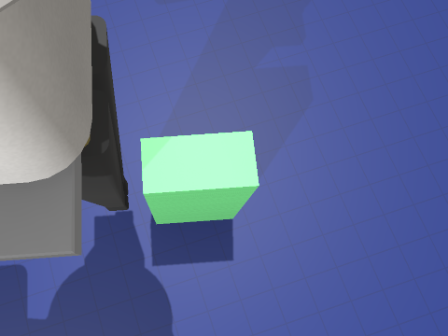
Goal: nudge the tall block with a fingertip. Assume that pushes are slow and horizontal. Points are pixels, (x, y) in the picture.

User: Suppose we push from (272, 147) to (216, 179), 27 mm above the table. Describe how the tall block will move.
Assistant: It slides along with almost no turn.
